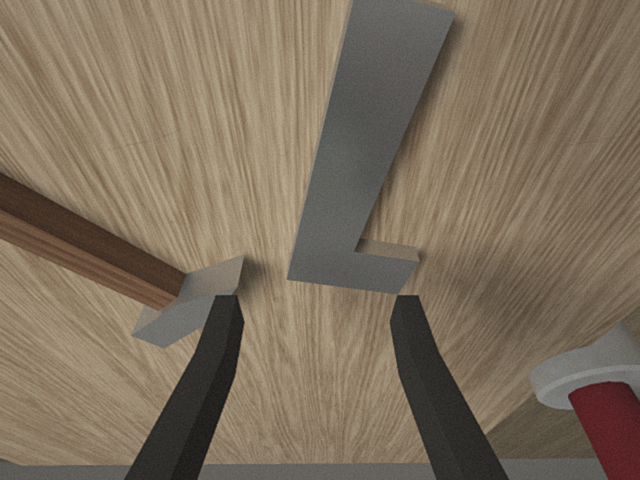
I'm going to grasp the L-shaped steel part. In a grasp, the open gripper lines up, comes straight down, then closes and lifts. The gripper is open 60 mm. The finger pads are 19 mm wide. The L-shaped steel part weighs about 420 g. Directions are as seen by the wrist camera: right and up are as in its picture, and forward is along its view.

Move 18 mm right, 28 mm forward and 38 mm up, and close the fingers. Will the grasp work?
Yes
